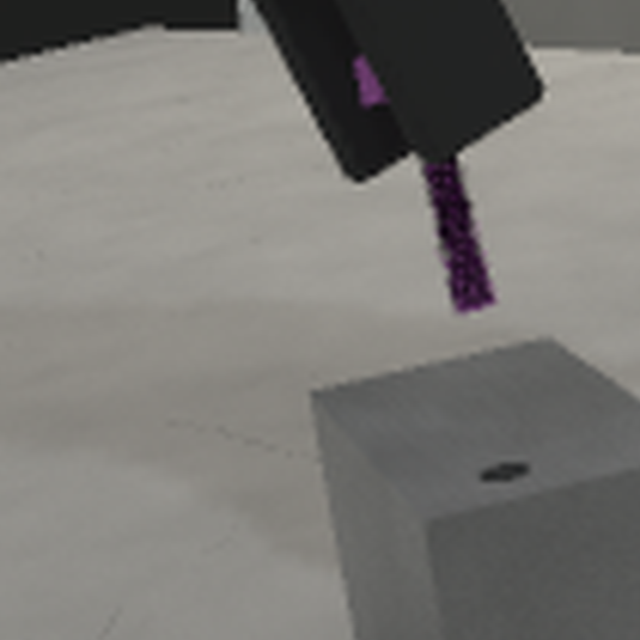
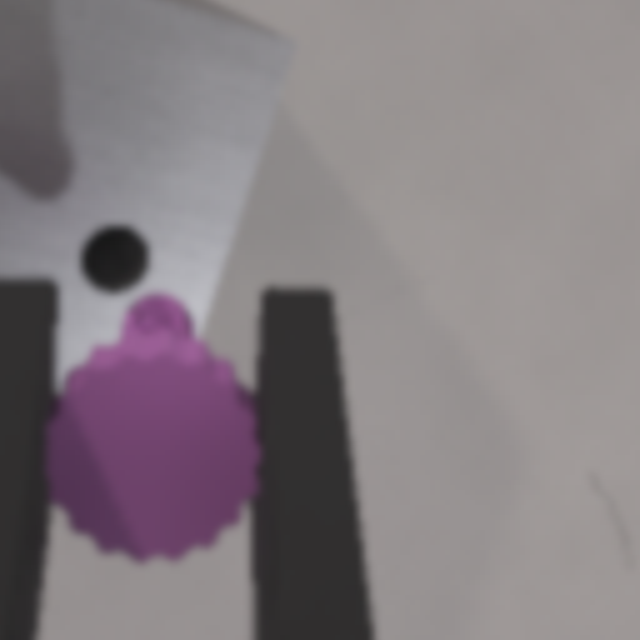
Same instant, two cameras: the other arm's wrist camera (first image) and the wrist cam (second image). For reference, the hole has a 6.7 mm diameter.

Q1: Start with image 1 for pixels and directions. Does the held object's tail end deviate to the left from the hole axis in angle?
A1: yes
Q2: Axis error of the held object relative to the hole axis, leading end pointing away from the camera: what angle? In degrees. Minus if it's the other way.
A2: -10
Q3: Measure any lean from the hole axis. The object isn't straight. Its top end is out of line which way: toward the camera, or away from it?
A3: away
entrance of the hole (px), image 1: (504,472)
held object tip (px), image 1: (476,309)
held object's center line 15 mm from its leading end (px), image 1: (446,188)
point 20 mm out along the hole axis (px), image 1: (481,317)
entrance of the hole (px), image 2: (115,259)
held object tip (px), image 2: (157,326)
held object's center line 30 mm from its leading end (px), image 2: (152,445)
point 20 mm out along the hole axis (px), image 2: (155,315)
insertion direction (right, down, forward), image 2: [-0.24, -0.18, 0.95]
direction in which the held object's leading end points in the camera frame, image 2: [-0.04, -0.18, 0.98]
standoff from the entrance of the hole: 21.2 mm
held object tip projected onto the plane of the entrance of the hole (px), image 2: (115,265)
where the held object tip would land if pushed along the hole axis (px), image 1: (501,473)
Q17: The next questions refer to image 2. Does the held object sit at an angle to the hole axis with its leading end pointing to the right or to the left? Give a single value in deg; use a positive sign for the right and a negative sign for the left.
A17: 11
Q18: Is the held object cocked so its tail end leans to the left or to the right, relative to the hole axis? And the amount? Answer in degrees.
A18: left, 11°
